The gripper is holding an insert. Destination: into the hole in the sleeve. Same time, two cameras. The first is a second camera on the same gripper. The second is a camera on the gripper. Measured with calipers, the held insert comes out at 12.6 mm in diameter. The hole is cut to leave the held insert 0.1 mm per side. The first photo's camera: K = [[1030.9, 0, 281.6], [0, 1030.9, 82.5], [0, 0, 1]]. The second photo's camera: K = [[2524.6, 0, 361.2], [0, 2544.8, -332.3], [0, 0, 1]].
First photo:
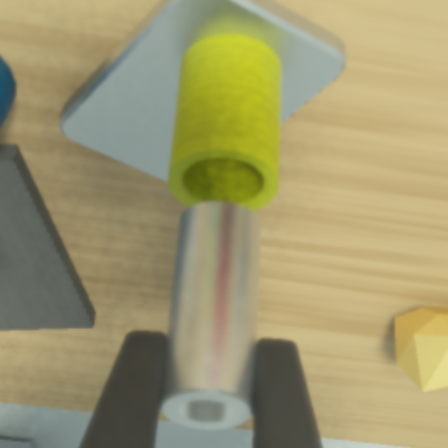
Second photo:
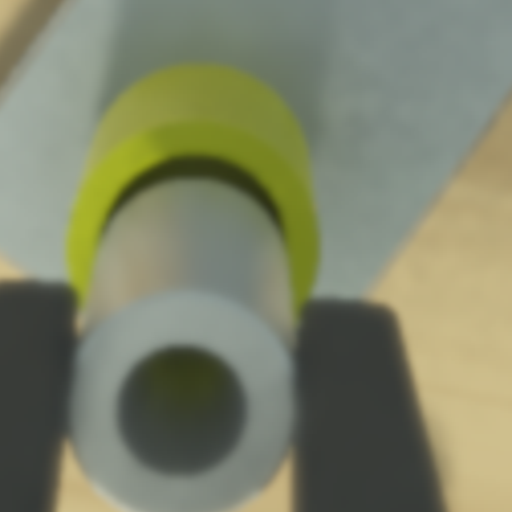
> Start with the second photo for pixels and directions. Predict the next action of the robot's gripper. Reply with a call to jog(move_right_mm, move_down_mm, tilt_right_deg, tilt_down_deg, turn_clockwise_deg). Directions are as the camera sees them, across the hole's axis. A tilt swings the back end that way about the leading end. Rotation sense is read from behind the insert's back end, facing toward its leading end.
jog(0.0, 0.0, 0, 0, 0)
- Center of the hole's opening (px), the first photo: (223, 183)
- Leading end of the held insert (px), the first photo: (220, 224)
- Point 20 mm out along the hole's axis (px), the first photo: (214, 297)
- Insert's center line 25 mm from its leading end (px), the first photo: (208, 380)
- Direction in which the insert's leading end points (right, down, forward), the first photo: [0.02, -0.75, 0.66]
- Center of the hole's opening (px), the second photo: (193, 248)
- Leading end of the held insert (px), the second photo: (191, 276)
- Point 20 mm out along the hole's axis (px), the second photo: (187, 327)
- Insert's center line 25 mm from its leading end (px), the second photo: (183, 387)
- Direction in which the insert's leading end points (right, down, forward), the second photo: [-0.05, 0.00, 1.00]
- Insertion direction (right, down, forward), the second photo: [-0.05, -0.01, 1.00]
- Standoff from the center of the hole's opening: 7.6 mm
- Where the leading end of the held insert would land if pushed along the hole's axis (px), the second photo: (193, 248)
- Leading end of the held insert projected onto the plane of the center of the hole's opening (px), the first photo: (223, 183)
